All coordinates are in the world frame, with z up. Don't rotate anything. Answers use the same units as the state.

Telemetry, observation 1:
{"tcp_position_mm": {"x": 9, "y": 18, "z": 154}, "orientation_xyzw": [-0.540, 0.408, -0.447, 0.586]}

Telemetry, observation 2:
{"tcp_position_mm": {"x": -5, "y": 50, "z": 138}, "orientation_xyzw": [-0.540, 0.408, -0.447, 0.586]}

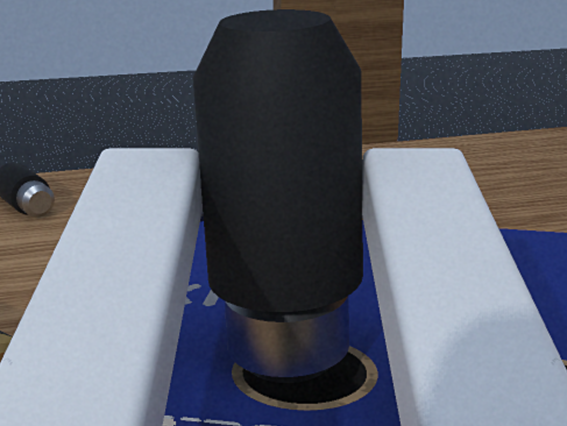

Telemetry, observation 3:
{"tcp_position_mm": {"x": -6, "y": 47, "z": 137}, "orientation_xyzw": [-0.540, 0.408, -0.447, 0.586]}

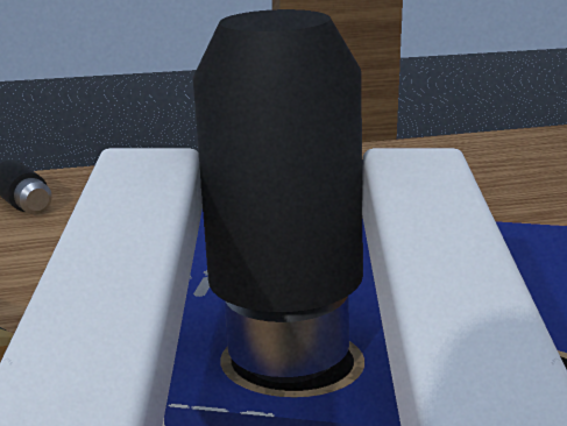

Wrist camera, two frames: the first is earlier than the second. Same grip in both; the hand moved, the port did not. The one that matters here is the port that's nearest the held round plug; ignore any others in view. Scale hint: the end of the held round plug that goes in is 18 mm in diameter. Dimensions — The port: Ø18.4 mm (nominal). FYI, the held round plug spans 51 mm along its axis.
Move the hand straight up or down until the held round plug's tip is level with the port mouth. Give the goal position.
{"x": -6, "y": 47, "z": 136}
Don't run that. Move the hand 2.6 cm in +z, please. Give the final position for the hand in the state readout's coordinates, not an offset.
{"x": -6, "y": 47, "z": 163}
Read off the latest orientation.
[-0.540, 0.408, -0.447, 0.586]
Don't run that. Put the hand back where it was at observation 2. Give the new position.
{"x": -5, "y": 50, "z": 138}
